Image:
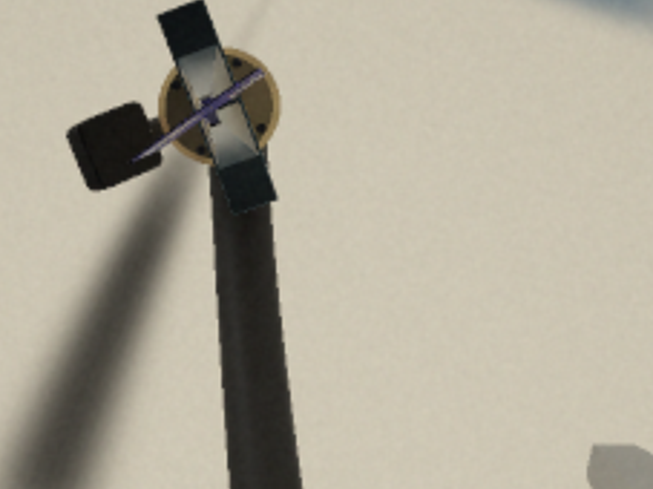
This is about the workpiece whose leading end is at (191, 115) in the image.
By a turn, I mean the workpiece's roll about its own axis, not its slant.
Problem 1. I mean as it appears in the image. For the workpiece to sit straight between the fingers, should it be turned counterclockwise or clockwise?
Clockwise
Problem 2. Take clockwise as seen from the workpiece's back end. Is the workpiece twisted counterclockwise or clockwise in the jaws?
Clockwise
